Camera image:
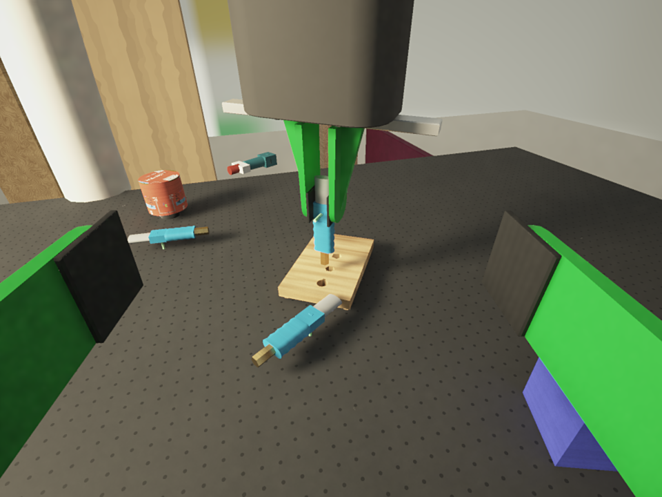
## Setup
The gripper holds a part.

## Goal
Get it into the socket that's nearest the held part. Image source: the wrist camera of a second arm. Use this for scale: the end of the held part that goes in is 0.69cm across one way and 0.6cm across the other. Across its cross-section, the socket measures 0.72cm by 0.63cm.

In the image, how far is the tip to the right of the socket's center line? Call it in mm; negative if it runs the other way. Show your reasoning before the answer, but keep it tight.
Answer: Tip at (324, 262), socket at (329, 268)
Gap along the axis ≈ 6.7 mm
Pushed straight in, it lands at (325, 270)
Its miss has a component of 4.9 px to the left
Scale that way ≈ 1.35 px/mm
Offset = 4.9 / 1.35 = 3.6 mm
Answer: -3.6
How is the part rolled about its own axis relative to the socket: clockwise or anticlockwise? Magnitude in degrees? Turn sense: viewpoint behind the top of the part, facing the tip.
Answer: Can't tell exactly from this view: somewhere between 13° clockwise and 30° anticlockwise. A closer look or another angle would help.
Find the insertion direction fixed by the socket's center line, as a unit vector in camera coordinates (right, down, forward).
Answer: [0.02, 0.85, 0.53]
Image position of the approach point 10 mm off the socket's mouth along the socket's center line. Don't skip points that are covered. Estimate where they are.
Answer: (329, 257)
